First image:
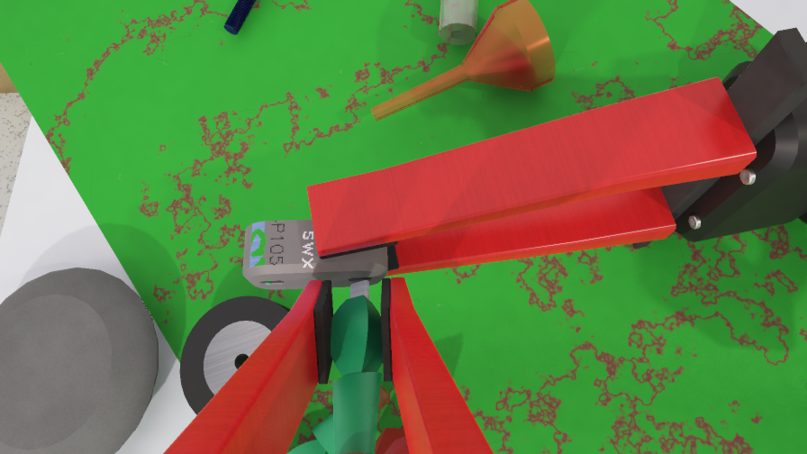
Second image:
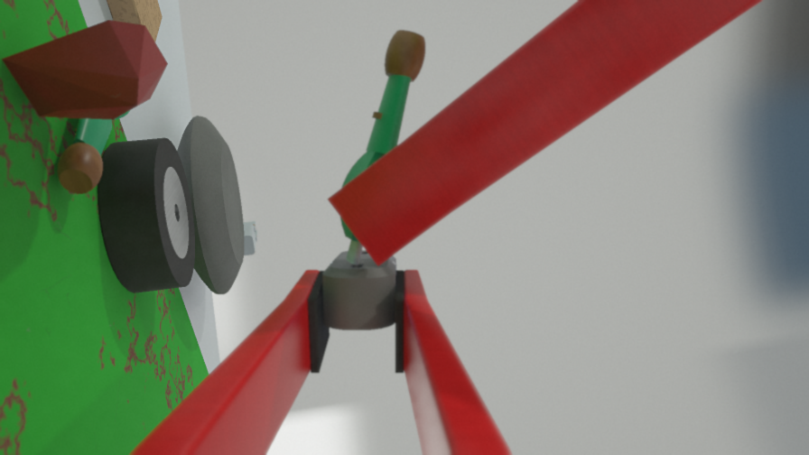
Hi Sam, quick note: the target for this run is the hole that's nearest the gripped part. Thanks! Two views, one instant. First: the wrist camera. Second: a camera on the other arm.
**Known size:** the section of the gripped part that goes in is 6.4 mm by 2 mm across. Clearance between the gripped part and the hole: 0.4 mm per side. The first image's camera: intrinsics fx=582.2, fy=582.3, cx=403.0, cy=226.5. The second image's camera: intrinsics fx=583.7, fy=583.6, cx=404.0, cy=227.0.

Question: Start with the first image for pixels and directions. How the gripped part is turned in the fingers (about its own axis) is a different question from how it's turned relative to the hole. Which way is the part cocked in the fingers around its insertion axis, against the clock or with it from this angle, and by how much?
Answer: Against the clock, 25°
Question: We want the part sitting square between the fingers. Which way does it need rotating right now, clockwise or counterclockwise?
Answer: It needs rotating clockwise, by 25°.
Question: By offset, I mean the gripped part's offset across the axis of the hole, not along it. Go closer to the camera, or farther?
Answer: Closer.
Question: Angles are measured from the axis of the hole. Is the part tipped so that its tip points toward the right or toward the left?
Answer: Its tip points toward the right.
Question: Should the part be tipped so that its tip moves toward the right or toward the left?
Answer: Its tip should move toward the left.
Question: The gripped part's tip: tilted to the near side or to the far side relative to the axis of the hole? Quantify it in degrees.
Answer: far side, 15 degrees
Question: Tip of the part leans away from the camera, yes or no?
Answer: Yes
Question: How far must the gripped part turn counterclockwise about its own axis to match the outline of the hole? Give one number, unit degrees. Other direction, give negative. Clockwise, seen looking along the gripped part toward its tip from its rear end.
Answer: -25
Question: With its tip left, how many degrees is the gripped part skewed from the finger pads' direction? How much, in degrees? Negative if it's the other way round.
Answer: -1
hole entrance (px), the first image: (360, 279)
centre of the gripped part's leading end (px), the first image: (359, 283)
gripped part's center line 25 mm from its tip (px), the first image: (357, 359)
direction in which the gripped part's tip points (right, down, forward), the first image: [-0.02, -0.79, 0.61]
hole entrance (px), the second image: (357, 265)
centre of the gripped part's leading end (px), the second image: (351, 262)
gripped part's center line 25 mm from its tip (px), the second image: (374, 173)
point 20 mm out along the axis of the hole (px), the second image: (356, 192)
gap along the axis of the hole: 1 mm
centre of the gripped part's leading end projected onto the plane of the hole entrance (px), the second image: (352, 265)
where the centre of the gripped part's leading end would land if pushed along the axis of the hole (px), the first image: (359, 280)
